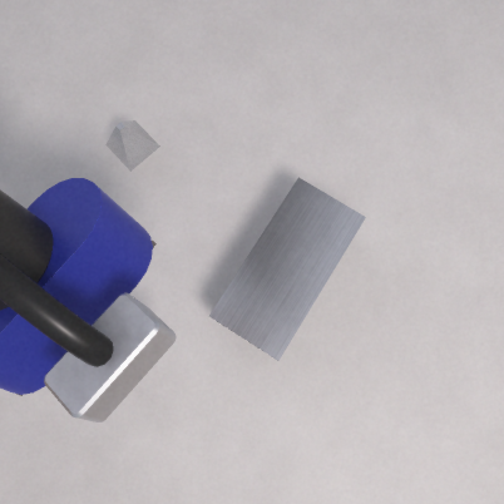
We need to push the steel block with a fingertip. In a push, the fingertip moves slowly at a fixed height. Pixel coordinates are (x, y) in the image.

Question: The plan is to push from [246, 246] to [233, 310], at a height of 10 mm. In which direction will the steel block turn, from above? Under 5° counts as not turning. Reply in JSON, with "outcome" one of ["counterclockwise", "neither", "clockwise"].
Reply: {"outcome": "counterclockwise"}
